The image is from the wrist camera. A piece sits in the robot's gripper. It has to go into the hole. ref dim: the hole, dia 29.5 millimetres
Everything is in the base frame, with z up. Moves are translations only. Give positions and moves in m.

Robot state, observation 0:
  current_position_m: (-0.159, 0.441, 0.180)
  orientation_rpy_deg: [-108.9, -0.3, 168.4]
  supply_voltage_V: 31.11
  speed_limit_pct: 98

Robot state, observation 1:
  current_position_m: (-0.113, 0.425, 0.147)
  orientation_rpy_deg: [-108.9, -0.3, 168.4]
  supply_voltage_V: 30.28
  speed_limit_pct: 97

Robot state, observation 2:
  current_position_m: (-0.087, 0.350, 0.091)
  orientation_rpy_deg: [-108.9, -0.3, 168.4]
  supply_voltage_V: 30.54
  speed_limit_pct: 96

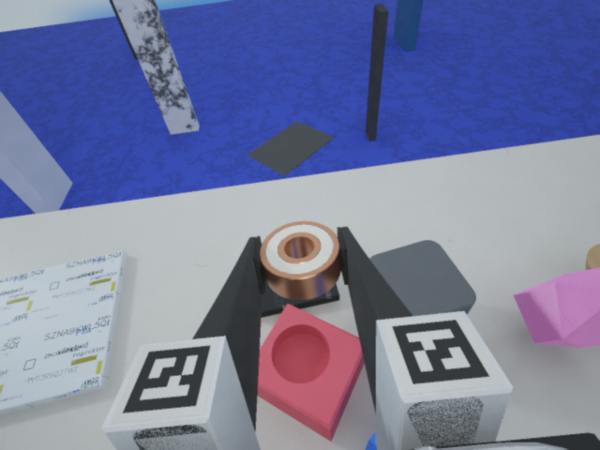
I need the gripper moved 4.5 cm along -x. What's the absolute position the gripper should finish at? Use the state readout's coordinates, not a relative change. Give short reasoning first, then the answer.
Now at (-0.087, 0.350, 0.091)
Move by (-0.045, 0.000, 0.000)
x: -0.087 - 0.045 = -0.132
y: 0.350 + 0.000 = 0.350
z: 0.091 + 0.000 = 0.091
Final answer: (-0.132, 0.350, 0.091)
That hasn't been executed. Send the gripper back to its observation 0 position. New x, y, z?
(-0.159, 0.441, 0.180)
